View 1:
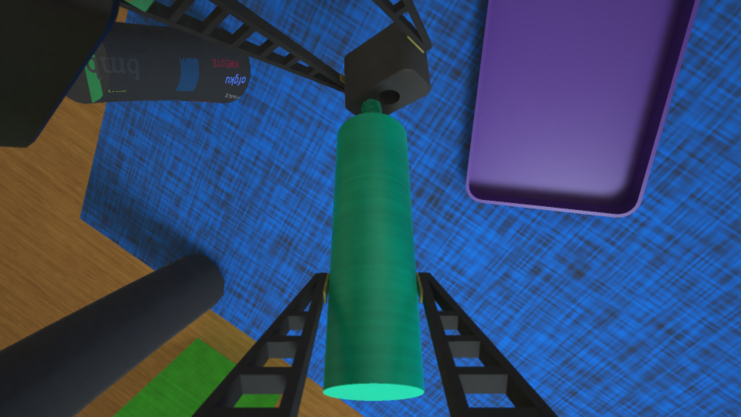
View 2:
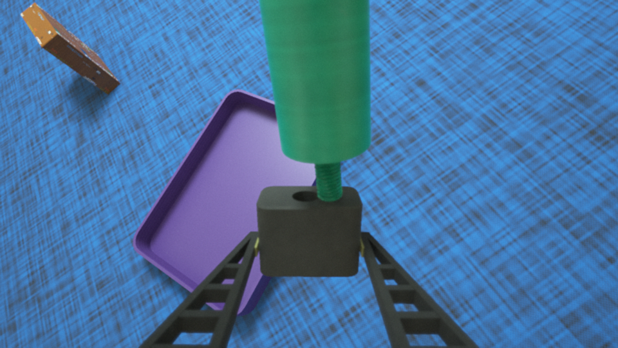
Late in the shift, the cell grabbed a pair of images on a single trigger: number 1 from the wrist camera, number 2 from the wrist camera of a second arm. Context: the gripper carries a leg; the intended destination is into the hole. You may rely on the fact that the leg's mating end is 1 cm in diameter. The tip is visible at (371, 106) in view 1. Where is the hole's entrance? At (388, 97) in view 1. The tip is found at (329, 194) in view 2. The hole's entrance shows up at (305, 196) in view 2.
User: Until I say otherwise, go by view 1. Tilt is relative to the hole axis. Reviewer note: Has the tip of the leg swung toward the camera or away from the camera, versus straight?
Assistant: The tip has swung 12° away from the camera.
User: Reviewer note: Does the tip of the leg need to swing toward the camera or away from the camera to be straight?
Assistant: The tip needs to swing 12° toward the camera.
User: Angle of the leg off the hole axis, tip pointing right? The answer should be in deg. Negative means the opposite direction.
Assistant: 1
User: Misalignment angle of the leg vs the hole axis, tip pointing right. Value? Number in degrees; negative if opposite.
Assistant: 1
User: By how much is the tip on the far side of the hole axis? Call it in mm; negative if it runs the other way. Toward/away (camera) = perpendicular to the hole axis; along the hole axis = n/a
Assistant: 4.6
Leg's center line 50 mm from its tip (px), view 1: (372, 185)
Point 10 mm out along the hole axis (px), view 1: (389, 114)
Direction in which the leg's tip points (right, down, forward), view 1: [0.00, -0.82, 0.57]
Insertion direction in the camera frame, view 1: [-0.04, -0.92, 0.38]
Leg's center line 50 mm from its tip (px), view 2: (319, 64)
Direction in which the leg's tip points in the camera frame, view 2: [0.10, 0.86, 0.50]
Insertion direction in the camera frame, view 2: [0.00, 0.94, 0.33]
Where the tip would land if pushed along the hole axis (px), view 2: (329, 197)
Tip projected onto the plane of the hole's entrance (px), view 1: (371, 104)
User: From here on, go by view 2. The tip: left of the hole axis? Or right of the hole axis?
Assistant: Right
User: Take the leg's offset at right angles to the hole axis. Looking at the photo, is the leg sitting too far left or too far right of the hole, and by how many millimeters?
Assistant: Too far right, 9.7 mm
